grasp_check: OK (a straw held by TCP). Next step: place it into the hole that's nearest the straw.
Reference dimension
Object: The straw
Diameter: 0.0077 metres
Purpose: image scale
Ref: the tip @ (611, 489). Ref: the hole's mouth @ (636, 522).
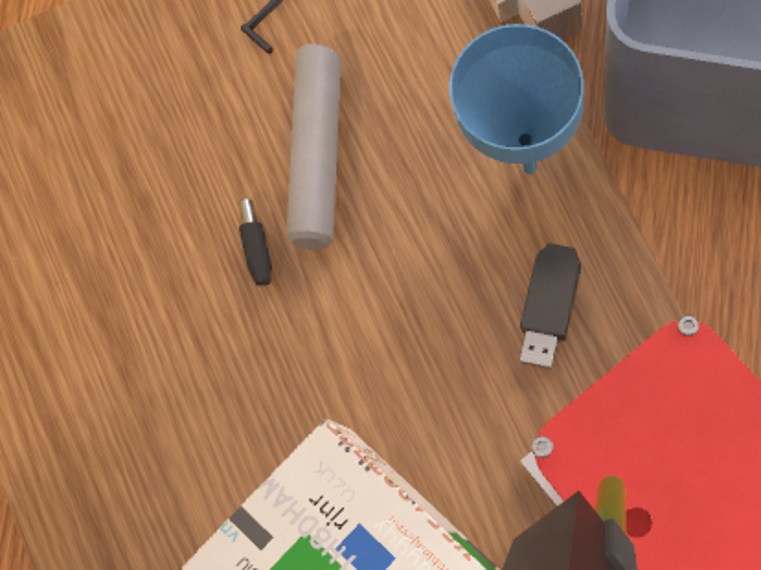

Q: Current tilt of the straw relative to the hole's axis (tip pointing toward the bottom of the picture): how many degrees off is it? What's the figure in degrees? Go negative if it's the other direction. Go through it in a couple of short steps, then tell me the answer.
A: Tip at (611, 489)
30 mm back along its center line: (609, 516)
If it were straight, that would be at (607, 473)
The difference has a component of 41.7 px toward the bottom of the picture
At about 4.16 px/mm, that's 41.7 / 4.16 = 10.0 mm
Its back end leans asin(10.0 / 30) = 19° that way, so its tip points toward the top of the picture
Answer: -19

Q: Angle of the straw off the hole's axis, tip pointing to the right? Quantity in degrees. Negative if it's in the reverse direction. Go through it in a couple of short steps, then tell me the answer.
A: Tip at (611, 489)
30 mm back along its center line: (609, 516)
If it were straight, that would be at (607, 473)
The difference has a component of 1.5 px to the right
At about 4.17 px/mm, that's 1.5 / 4.17 = 0.4 mm
Its back end leans asin(0.4 / 30) = 1° that way, so its tip points to the left
Answer: -1

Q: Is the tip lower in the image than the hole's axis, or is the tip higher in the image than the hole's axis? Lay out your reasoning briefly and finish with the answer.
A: Tip at (611, 489), hole at (636, 522)
Gap along the axis ≈ 29.1 mm
Pushed straight in, it lands at (614, 500)
Its miss has a component of 21.6 px toward the top of the picture
Scale that way ≈ 3.24 px/mm
Offset = 21.6 / 3.24 = 6.7 mm
Answer: higher

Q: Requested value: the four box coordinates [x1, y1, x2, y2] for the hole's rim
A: [621, 507, 652, 537]

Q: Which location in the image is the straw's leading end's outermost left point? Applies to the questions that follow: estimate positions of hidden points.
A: (597, 489)

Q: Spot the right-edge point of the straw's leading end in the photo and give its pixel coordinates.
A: (625, 489)

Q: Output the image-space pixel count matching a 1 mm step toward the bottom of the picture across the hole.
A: 3.3
